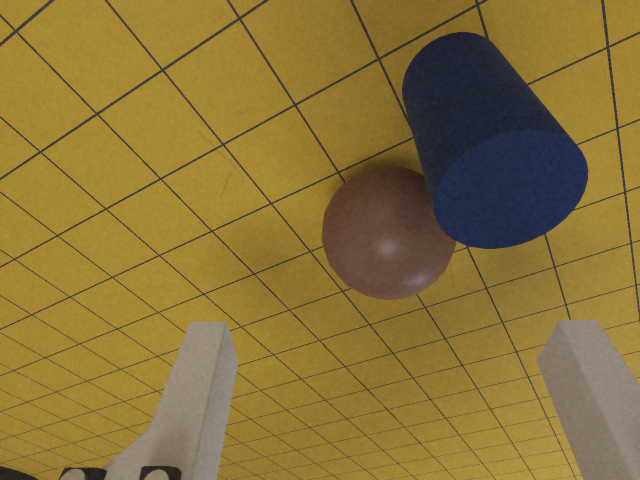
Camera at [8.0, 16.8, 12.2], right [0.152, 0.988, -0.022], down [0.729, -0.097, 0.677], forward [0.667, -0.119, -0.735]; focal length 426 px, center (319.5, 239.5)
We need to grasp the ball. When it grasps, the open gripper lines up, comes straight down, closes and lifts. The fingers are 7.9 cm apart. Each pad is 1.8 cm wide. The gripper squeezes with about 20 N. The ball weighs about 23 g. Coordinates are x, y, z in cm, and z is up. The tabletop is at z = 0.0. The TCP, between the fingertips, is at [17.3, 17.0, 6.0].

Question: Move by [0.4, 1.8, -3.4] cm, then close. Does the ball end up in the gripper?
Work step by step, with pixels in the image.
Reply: Open fingertips: [310, 253] and [564, 251]
Their height above the table: 2.6 cm
Way in: clear.
The fingers overlap it by 1.6 cm from their tips.
Width at the pads: 4.0 cm
Once gripped, the pads press on it about 10° from head-on.
Weight: about 23 g
Center of mass: [387, 233], 0.4 cm horizontally from the middle of where it's gripped
The pads can hold that.
Answer: Yes.

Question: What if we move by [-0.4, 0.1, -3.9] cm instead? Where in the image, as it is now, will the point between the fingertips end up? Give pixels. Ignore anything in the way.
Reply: [378, 228]

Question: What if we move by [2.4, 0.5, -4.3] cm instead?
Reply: [394, 279]

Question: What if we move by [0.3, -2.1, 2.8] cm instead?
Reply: [302, 466]

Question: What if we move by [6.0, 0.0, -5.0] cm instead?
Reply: [382, 322]

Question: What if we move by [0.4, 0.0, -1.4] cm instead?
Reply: [383, 308]

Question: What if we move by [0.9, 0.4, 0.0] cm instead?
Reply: [403, 359]
